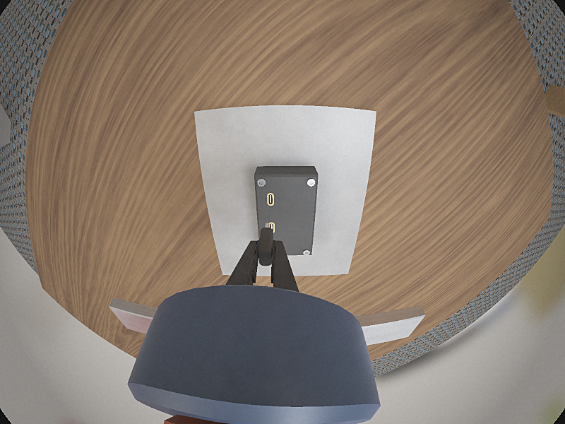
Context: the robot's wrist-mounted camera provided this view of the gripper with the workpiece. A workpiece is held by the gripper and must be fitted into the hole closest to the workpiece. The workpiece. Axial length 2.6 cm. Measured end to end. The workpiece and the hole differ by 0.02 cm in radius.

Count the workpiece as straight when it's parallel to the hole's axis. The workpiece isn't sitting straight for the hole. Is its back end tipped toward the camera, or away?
Away

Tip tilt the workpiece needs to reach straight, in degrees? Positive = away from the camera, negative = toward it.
+4°
